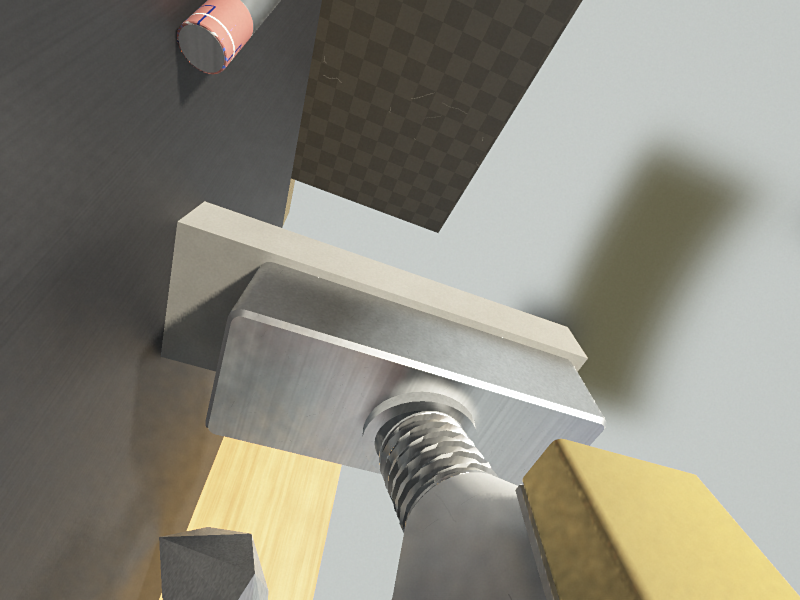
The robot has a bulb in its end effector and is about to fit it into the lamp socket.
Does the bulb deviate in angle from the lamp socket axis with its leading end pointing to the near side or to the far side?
Far side

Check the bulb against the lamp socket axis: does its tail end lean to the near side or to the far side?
Near side

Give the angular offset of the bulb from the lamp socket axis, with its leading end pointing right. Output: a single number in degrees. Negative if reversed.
-16

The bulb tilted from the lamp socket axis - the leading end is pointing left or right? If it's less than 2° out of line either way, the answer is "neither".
Left

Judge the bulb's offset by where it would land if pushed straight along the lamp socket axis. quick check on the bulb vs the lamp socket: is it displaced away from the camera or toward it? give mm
toward the camera, 3 mm

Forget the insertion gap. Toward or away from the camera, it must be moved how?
Away from the camera

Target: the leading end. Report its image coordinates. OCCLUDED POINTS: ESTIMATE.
(421, 448)

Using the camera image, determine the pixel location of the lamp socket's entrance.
(419, 443)

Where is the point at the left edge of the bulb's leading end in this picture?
(381, 459)

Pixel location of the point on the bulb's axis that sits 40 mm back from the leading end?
(490, 579)

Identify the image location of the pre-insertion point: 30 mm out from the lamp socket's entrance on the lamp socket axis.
(427, 549)

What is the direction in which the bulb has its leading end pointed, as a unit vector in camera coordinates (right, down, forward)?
[-0.28, -0.29, 0.91]

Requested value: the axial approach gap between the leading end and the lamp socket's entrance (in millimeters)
4 mm

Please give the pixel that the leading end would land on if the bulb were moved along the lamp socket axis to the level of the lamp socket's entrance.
(420, 437)

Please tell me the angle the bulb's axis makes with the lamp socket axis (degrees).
20°
